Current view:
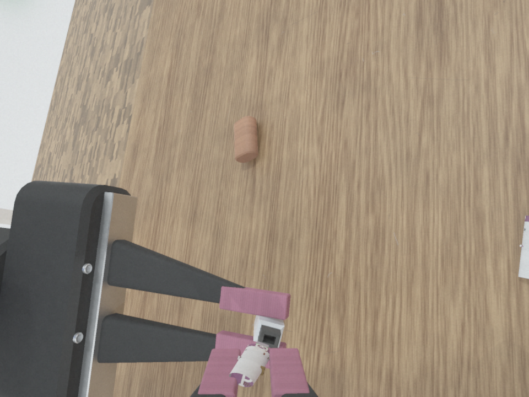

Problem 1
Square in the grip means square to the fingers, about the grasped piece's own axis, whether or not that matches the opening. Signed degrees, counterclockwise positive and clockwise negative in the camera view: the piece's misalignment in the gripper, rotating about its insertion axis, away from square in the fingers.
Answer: -17°
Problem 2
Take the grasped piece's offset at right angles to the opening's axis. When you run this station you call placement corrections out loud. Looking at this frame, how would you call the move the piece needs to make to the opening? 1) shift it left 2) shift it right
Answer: 2
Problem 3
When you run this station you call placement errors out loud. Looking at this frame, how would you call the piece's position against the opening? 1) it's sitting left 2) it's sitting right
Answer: 1
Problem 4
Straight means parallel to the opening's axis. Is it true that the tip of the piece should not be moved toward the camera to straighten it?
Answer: No
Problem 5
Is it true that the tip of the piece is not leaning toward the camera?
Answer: Yes
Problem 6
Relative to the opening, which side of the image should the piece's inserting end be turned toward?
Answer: Left
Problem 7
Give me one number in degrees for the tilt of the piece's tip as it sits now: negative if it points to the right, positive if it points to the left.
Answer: -12°
